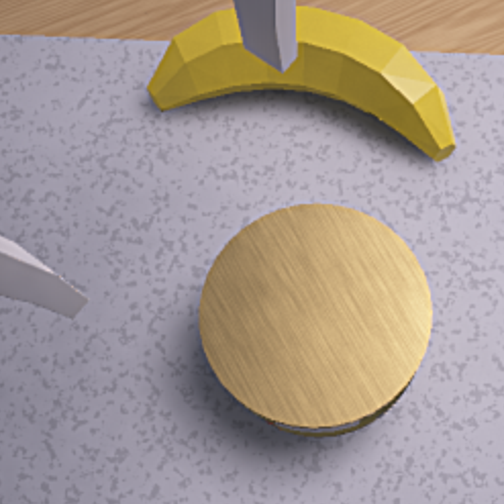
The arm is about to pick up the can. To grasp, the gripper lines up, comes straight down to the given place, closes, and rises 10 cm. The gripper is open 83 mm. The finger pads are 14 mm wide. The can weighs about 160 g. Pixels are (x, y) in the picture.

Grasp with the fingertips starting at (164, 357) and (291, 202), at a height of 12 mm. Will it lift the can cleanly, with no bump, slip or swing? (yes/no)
no
